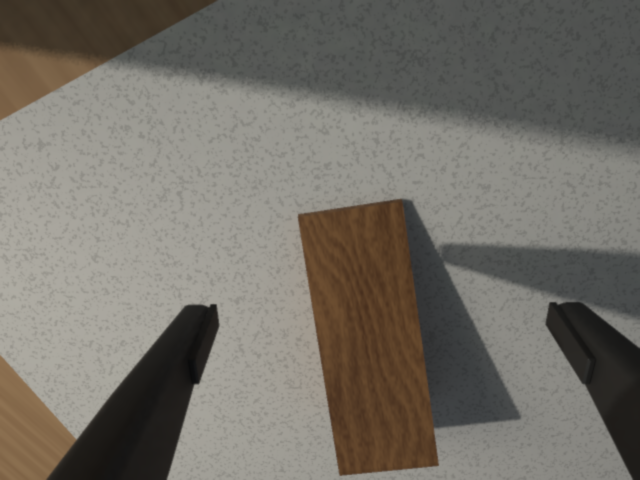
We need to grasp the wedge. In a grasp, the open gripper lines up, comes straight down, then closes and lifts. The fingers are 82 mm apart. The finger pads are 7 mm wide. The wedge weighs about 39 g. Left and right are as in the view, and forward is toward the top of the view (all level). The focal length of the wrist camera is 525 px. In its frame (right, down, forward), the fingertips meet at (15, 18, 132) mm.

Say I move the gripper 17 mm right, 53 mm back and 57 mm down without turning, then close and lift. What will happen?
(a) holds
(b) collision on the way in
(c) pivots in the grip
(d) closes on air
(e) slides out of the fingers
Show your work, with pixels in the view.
Open fingertips: (303, 347) and (513, 347)
Their height above the table: 5 mm
Way in: clear.
The fingers overlap it by 19 mm from their tips.
Width at the pads: 37 mm
Once gripped, the pads press on it head-on.
Weight: about 39 g
Center of mass: (373, 360), 2 mm horizontally from the middle of where it's gripped
The pads can hold that.
Answer: a
